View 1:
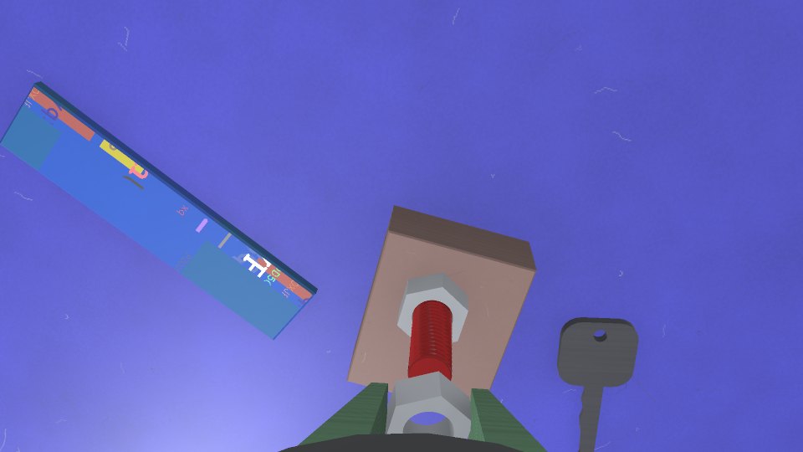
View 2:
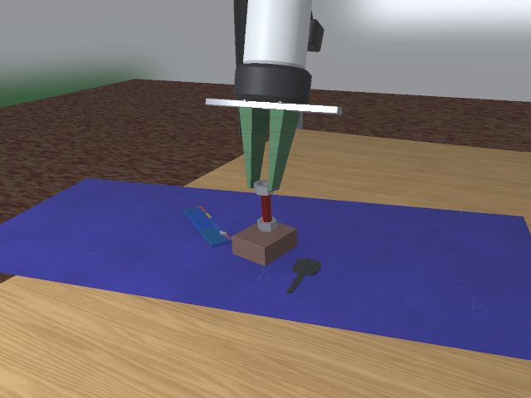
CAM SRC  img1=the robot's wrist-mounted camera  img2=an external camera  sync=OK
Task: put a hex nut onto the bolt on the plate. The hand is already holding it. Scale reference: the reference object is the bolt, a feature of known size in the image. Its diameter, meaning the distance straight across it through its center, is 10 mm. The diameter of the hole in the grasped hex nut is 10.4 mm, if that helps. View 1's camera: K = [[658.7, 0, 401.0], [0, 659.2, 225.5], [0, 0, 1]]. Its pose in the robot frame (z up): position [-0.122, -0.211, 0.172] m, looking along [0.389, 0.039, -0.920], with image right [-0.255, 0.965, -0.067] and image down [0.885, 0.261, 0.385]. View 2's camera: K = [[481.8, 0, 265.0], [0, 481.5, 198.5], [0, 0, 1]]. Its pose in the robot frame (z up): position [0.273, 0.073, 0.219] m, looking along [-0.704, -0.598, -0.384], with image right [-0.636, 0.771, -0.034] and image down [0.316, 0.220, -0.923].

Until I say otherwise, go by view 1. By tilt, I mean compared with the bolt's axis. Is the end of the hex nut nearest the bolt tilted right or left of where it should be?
left
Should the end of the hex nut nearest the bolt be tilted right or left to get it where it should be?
right
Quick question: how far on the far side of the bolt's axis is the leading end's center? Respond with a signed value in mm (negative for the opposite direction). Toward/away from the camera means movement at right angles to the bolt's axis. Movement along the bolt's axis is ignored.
3.9
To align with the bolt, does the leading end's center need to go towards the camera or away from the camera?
Towards
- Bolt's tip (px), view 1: [429, 375]
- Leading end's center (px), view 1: [426, 405]
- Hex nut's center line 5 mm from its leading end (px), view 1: [427, 421]
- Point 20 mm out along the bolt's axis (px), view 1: [426, 438]
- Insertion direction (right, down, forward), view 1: [0.07, -0.39, 0.92]
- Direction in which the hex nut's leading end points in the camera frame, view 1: [-0.01, -0.39, 0.92]
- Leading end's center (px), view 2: [263, 192]
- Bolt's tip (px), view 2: [266, 195]
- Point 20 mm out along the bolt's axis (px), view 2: [265, 175]
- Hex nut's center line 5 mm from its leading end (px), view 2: [263, 186]
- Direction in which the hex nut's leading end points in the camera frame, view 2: [-0.03, 0.91, 0.41]
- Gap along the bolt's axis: 5.3 mm
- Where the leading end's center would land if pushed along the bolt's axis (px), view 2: [263, 197]
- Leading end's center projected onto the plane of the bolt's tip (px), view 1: [427, 390]
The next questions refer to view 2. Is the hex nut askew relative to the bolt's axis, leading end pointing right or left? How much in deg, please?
Left, 4°
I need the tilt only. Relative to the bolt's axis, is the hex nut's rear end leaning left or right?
Right
